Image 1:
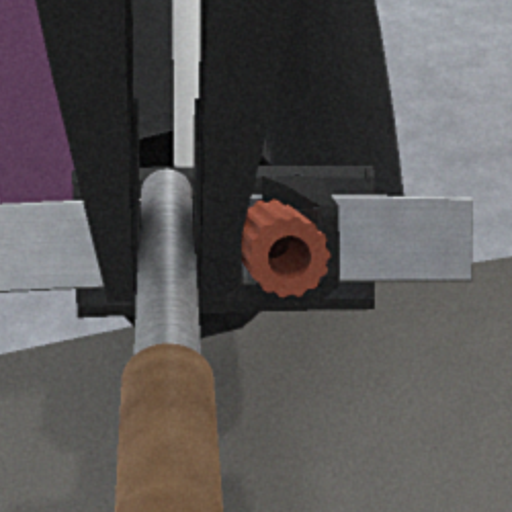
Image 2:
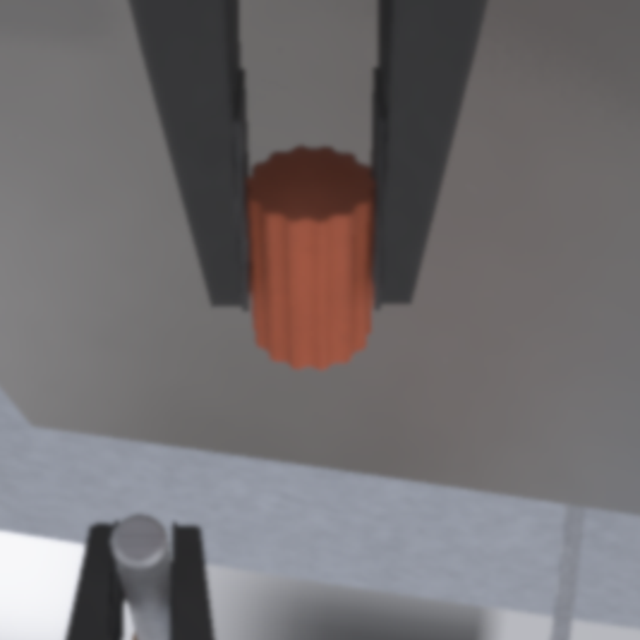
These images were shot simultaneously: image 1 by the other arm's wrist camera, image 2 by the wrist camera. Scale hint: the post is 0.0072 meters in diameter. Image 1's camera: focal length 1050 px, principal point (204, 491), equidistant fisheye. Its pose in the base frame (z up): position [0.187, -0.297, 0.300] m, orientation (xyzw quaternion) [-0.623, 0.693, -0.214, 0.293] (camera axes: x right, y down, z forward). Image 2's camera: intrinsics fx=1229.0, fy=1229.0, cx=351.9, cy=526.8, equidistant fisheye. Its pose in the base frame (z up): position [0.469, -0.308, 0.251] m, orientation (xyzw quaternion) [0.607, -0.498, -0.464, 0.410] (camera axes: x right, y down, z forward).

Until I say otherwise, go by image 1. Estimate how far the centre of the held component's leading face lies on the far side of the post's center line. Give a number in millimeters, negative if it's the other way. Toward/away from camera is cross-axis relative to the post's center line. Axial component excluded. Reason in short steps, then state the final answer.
Image 1: leading end at (289, 257), post at (166, 190)
Image 2: leading end at (312, 328), post at (139, 539)
Let g be the gap along the axis, d the offset away from image 1's camera, and s the offset to the right in image 1
s ≈ 17.6 mm
In image 1 it looks -11.4 mm out along the axis: 0.4 g - 0.91 d + 0.13 s = -11.4
In image 2 it looks 20.7 mm out along the axis: 0.35 g + 0.87 d - 0.34 s = 20.7
Solving: g = 18.6 mm, d = 23.2 mm
Final answer: 23.2
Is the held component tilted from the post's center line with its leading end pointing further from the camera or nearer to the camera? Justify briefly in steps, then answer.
Leading end at (289, 257)
20 mm back along its center line: (270, 237)
If it were straight, that would be at (278, 208)
The difference has a component of 25.9 px further from the camera
At about 4.77 px/mm, that's 25.9 / 4.77 = 5.4 mm
Its back end leans asin(5.4 / 20) = 16° that way, so its leading end points nearer to the camera
Final answer: Nearer
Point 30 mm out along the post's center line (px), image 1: (166, 120)
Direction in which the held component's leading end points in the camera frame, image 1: [0.11, 0.39, -0.91]
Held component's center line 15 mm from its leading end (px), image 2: (311, 231)
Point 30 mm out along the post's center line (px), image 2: (120, 439)
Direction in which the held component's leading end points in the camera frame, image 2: [-0.01, 0.60, 0.80]
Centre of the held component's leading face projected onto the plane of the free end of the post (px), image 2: (303, 397)
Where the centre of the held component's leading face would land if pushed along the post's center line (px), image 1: (301, 311)
